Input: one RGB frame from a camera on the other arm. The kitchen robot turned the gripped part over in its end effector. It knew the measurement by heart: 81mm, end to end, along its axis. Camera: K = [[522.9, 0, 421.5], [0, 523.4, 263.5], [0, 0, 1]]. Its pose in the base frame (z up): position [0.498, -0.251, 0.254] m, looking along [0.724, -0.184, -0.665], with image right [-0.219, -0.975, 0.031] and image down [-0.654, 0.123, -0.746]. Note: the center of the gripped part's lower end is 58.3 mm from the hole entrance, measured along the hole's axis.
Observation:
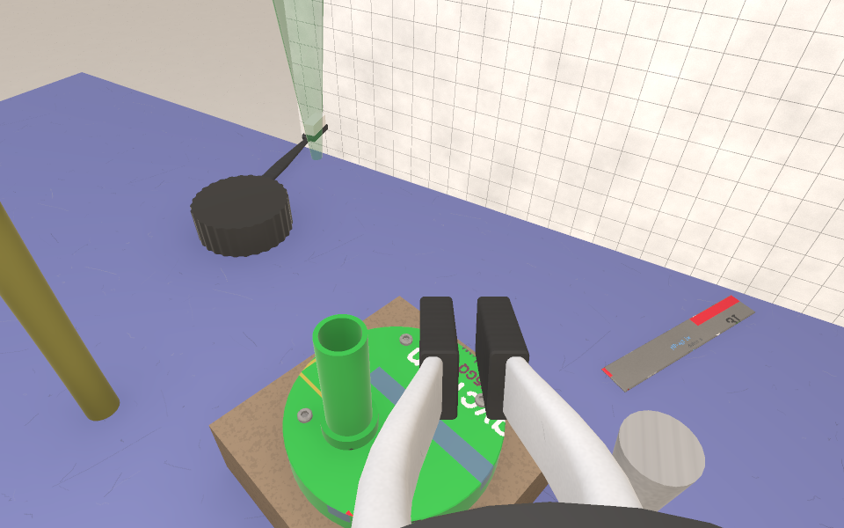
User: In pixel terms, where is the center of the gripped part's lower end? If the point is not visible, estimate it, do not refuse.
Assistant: (316, 157)

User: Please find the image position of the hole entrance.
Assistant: (340, 334)

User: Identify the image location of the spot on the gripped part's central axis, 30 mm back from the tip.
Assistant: (299, 7)

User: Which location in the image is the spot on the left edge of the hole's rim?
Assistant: (317, 337)

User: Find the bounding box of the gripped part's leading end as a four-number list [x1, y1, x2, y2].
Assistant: [311, 155, 322, 160]

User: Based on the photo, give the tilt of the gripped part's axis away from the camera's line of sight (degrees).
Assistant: 60 deg

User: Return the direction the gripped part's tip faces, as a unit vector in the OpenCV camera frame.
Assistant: [-0.03, 0.74, 0.67]

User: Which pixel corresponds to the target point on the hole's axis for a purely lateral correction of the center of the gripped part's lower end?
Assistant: (320, 156)

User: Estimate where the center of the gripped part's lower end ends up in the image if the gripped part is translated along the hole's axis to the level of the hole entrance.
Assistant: (337, 335)

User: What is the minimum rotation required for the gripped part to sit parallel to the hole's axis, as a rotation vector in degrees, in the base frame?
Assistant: [0, 0, 0]

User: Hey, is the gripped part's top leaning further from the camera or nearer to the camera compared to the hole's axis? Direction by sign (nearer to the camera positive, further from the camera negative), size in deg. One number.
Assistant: 0

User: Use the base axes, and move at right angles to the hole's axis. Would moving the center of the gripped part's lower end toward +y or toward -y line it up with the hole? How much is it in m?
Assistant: -y, 0.0008 m

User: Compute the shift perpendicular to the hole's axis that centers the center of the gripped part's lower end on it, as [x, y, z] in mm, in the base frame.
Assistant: [0.4, -0.8, 0.0]

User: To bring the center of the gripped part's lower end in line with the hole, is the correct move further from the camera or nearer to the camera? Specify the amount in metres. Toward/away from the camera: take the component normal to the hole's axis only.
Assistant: Further, 0.0004 m
